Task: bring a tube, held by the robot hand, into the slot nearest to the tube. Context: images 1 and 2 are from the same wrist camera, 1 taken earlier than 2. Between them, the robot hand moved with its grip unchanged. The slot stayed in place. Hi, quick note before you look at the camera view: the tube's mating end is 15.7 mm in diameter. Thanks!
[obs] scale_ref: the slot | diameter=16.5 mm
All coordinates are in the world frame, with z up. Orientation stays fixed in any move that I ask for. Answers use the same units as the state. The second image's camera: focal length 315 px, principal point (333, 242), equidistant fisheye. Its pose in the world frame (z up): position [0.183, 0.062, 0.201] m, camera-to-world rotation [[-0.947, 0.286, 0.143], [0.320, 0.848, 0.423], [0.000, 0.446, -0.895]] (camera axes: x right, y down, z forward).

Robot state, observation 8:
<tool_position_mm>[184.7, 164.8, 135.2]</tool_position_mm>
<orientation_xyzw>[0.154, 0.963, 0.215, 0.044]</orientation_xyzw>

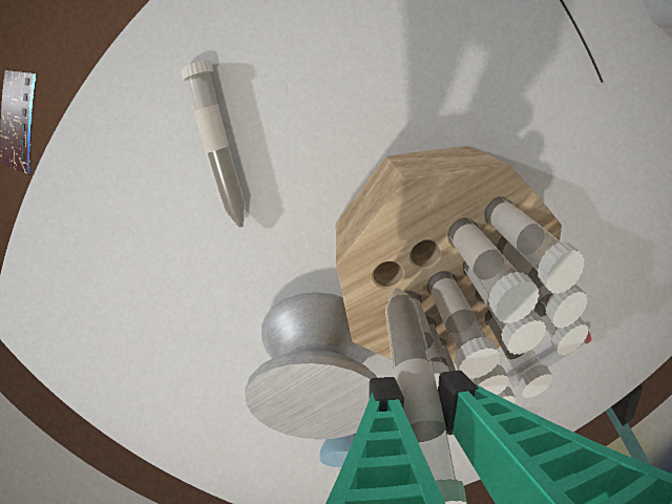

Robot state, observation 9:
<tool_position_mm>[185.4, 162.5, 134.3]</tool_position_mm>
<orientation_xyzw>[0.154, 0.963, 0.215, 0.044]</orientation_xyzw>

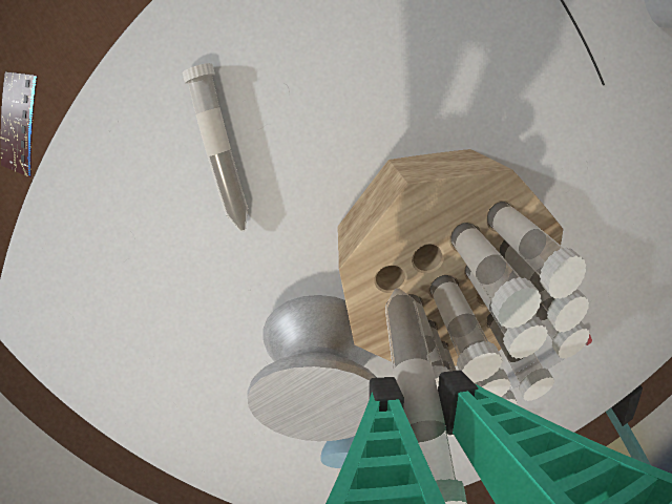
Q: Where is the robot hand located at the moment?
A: [185.4, 162.5, 134.3]
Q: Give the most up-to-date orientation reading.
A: [0.154, 0.963, 0.215, 0.044]
